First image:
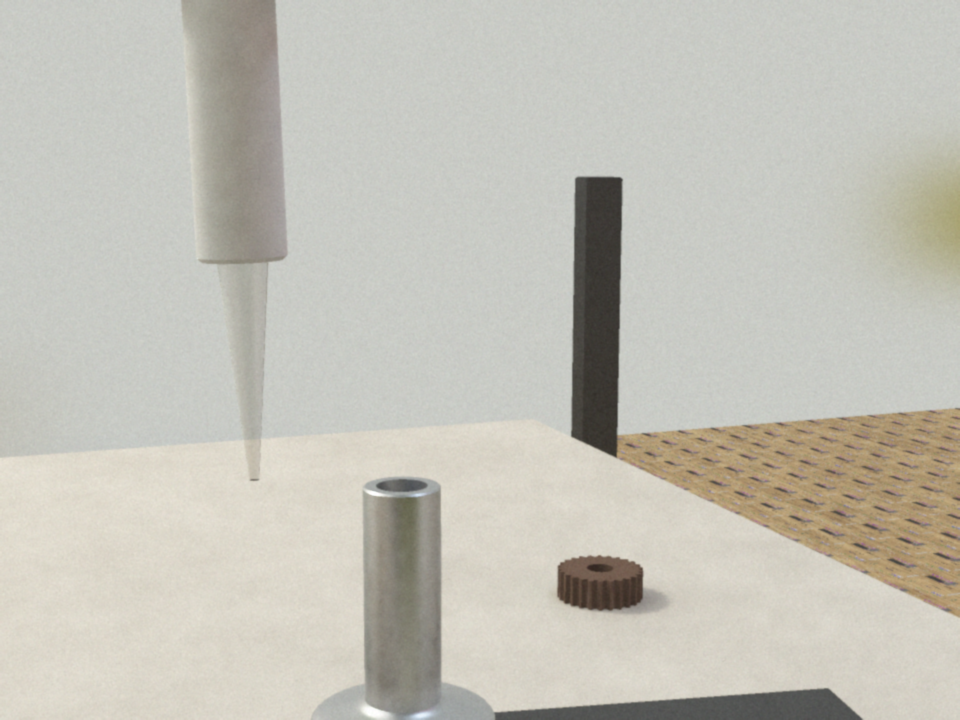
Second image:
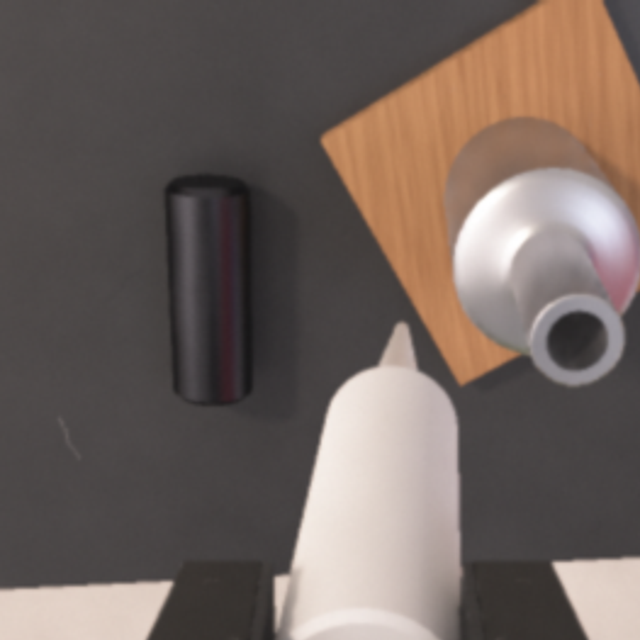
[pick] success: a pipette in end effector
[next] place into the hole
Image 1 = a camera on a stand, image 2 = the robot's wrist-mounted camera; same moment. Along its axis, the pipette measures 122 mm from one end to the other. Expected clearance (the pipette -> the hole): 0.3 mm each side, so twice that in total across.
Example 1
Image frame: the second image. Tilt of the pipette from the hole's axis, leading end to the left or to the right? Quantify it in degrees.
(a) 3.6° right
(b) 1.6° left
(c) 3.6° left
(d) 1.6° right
d
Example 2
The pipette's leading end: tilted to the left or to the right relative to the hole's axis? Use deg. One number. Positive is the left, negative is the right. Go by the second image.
-1.6
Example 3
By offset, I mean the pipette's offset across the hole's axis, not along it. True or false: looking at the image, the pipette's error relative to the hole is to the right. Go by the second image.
False
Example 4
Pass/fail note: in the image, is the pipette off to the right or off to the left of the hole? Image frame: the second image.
Off to the left
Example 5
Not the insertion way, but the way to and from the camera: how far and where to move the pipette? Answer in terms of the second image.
10.2 mm farther from the camera
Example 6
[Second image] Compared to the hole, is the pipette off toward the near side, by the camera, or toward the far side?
Toward the near side, 10.2 mm.
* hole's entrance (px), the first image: (401, 485)
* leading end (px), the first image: (254, 480)
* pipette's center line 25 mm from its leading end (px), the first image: (248, 369)
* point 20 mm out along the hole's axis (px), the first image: (401, 397)
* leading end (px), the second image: (402, 328)
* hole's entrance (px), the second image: (577, 341)
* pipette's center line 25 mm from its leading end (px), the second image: (397, 373)
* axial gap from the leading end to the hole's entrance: 1.4 mm
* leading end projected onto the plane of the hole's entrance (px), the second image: (402, 326)
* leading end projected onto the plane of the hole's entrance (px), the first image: (254, 486)
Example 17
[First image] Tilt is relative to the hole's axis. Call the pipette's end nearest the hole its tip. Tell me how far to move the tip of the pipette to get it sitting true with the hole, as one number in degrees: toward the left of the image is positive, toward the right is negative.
1.7°
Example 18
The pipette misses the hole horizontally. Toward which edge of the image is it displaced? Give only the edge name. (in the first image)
left
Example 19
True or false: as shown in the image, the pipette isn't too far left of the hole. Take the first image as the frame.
False
